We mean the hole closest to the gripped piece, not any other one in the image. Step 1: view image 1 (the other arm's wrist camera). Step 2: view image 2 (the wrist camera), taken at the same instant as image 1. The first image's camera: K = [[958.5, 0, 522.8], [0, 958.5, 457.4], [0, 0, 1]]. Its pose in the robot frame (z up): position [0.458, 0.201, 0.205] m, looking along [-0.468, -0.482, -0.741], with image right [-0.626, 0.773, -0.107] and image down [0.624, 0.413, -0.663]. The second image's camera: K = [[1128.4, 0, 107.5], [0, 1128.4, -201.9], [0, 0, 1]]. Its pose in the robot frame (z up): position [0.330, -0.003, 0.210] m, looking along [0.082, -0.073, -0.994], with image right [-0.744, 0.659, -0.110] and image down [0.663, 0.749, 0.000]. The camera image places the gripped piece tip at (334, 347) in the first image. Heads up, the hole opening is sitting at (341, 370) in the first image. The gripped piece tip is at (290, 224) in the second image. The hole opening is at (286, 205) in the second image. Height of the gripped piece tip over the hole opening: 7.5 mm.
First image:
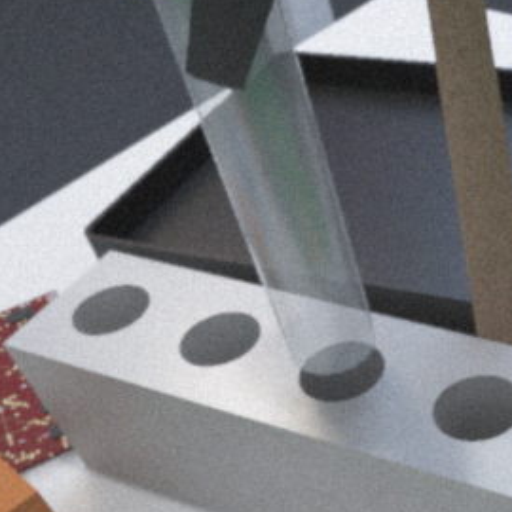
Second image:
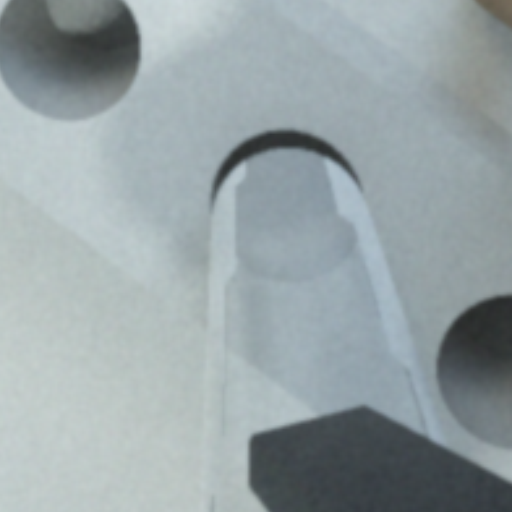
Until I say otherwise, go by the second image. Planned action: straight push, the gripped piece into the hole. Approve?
Yes. It's lined up and straight, so push it straight in.
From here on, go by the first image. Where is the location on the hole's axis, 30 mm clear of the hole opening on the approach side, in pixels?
(308, 272)
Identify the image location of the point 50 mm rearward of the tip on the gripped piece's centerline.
(272, 160)
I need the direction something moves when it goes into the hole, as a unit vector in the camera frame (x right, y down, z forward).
[0.11, 0.66, 0.74]
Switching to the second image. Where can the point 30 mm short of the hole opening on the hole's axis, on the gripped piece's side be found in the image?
(299, 300)
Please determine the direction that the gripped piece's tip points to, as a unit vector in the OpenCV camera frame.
[0.11, 0.00, 0.99]
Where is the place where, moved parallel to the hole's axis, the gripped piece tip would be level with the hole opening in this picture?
(287, 204)
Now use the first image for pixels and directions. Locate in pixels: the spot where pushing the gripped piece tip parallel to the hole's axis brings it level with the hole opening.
(342, 370)
